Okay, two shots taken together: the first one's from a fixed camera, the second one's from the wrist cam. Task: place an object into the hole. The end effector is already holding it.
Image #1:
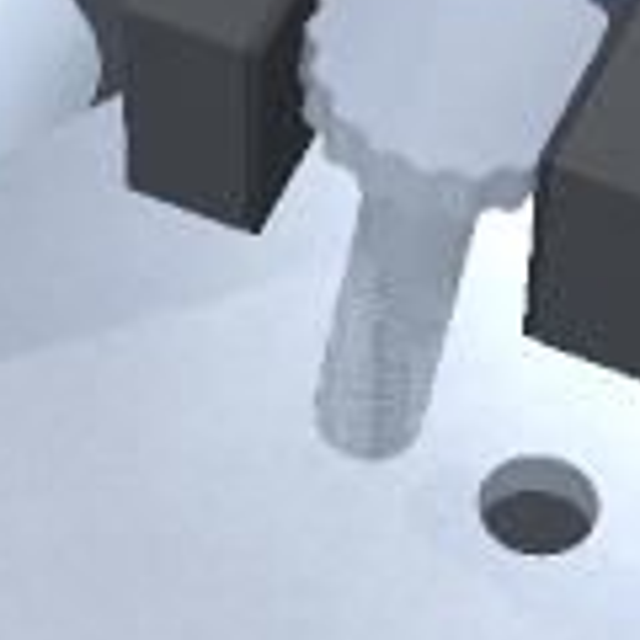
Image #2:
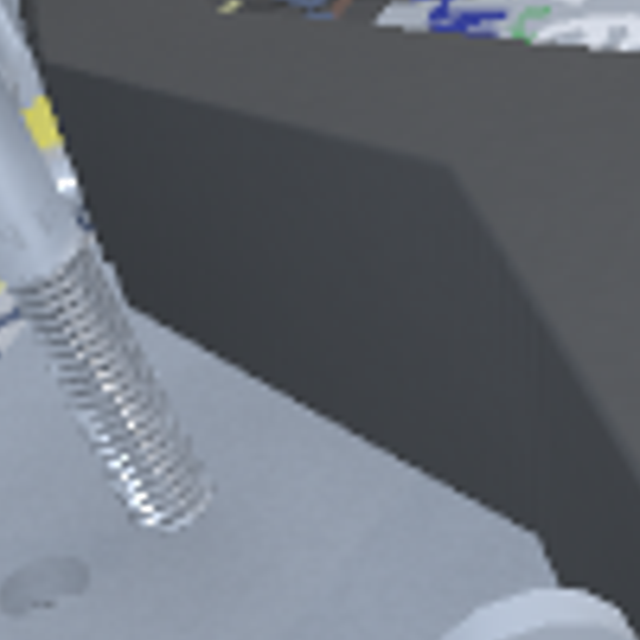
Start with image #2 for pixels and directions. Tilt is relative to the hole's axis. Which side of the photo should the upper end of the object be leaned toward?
The right.

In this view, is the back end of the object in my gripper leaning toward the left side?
Yes

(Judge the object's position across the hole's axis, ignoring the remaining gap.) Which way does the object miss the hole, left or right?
right

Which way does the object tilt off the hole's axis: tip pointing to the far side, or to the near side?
near side

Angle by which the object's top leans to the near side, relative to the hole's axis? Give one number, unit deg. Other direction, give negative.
-5
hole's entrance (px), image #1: [538, 505]
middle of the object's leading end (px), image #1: [367, 414]
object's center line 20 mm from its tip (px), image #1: [413, 229]
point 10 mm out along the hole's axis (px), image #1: [548, 398]
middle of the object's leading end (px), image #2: [173, 507]
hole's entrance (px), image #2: [43, 586]
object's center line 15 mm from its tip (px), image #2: [75, 321]
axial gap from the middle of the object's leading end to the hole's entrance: 3 mm
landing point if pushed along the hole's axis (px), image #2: [185, 541]
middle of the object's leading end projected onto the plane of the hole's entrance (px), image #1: [366, 445]
